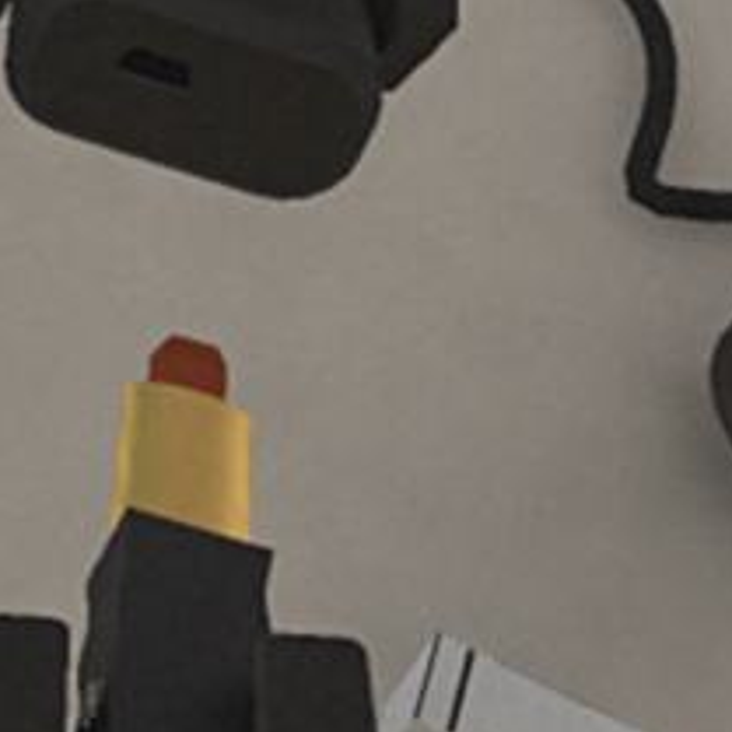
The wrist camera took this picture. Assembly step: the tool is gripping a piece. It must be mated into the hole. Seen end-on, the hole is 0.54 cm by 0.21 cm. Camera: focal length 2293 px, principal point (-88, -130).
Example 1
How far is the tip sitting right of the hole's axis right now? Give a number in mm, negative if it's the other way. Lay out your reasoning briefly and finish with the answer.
Tip at (193, 346), hole at (156, 69)
Gap along the axis ≈ 27.7 mm
Pushed straight in, it lands at (185, 105)
Its miss has a component of 28.2 px right
Scale that way ≈ 14.28 px/mm
Offset = 28.2 / 14.28 = 2.0 mm
Final answer: 2.0

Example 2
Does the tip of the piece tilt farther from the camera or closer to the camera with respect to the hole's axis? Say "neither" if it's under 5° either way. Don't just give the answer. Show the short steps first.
Tip at (193, 346)
20 mm back along its center line: (174, 630)
If it were straight, that would be at (200, 582)
The difference has a component of 53.4 px farther from the camera
At about 14.65 px/mm, that's 53.4 / 14.65 = 3.6 mm
Its tail end leans asin(3.6 / 20) = 10° that way, so its tip points closer to the camera
Final answer: closer

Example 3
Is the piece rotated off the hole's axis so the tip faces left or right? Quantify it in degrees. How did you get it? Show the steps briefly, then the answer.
Tip at (193, 346)
20 mm back along its center line: (174, 630)
If it were straight, that would be at (200, 582)
The difference has a component of 27.6 px left
At about 19.21 px/mm, that's 27.6 / 19.21 = 1.4 mm
Its tail end leans asin(1.4 / 20) = 4° that way, so its tip points right
Final answer: 4° right

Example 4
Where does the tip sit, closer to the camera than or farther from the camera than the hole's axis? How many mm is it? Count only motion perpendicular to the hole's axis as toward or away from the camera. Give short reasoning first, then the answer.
Tip at (193, 346), hole at (156, 69)
Gap along the axis ≈ 27.7 mm
Pushed straight in, it lands at (185, 105)
Its miss has a component of 36.1 px farther from the camera
Scale that way ≈ 12.26 px/mm
Offset = 36.1 / 12.26 = 2.9 mm
Final answer: 2.9 mm farther
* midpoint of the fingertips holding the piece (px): (160, 690)
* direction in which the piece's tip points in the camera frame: [0.15, -0.59, 0.80]
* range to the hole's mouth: 16.3 cm
